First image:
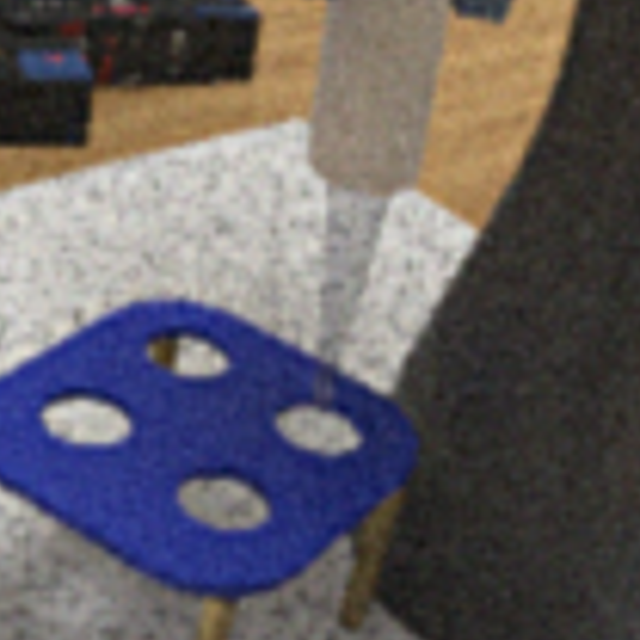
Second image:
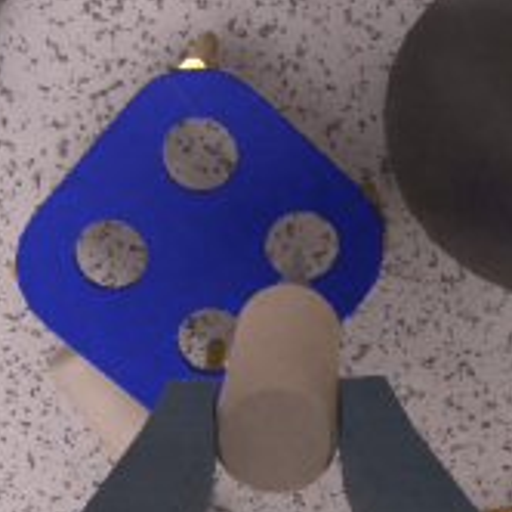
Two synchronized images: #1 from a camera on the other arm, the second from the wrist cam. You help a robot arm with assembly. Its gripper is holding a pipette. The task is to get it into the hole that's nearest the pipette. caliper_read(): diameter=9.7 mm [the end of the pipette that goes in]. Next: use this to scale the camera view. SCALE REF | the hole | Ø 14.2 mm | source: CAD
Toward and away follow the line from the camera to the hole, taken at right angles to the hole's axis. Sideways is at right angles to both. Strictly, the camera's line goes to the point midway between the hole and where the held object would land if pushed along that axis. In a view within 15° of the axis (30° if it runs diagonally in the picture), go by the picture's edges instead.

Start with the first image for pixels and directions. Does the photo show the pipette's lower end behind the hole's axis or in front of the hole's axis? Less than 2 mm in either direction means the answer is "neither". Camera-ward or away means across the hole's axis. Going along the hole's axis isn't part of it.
neither
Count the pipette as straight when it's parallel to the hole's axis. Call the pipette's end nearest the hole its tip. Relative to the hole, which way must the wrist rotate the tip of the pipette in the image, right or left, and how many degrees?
Left, 2.3 degrees
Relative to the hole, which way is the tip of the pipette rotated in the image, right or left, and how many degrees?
Right, 2.3 degrees
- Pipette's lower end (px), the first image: [319, 412]
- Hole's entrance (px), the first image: [320, 424]
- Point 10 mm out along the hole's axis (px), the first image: [332, 372]
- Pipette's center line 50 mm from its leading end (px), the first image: [369, 124]
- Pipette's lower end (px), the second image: [298, 253]
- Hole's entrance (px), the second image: [302, 247]
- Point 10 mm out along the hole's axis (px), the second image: [302, 263]
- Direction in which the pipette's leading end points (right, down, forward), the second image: [0.06, -0.39, 0.92]
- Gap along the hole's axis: 2.5 mm
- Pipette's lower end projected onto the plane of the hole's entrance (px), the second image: [298, 249]
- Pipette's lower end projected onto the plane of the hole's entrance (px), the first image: [316, 425]
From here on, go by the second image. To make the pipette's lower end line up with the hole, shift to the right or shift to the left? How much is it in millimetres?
Right, 0.7 mm
